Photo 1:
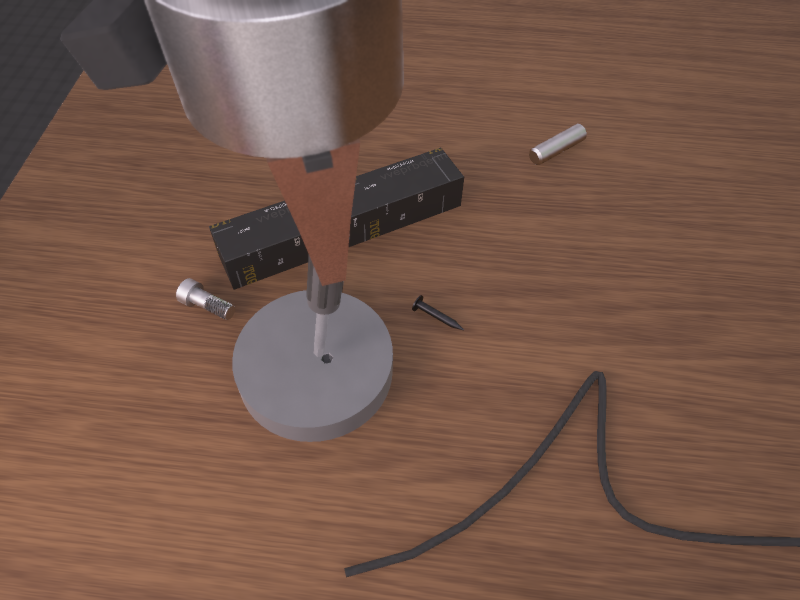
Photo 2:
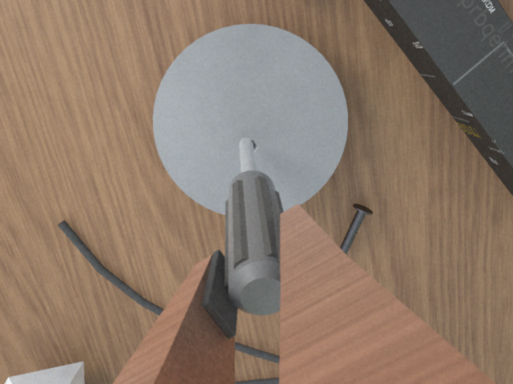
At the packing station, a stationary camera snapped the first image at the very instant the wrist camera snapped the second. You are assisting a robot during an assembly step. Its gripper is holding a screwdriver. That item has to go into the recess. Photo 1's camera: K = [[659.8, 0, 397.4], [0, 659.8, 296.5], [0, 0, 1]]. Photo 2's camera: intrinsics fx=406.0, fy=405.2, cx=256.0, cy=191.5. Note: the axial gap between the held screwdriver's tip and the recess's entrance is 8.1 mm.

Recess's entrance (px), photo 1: (326, 358)
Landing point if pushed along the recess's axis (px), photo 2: (245, 139)
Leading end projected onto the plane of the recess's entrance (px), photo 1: (320, 359)
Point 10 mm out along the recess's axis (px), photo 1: (325, 350)
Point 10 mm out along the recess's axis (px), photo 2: (249, 151)
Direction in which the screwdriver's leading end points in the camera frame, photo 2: [-0.06, -0.45, 0.89]
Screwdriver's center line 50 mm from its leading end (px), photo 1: (323, 308)
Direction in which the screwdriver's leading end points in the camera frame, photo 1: [-0.14, 0.58, 0.80]
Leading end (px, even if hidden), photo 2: (245, 143)
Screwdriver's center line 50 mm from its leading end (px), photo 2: (250, 184)
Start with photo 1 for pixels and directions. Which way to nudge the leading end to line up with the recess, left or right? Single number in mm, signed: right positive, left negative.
4.4
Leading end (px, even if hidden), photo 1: (319, 352)
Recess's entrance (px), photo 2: (249, 146)
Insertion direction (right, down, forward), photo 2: [-0.02, -0.33, 0.94]
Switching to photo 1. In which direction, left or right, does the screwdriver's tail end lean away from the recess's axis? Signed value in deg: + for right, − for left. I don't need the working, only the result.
8
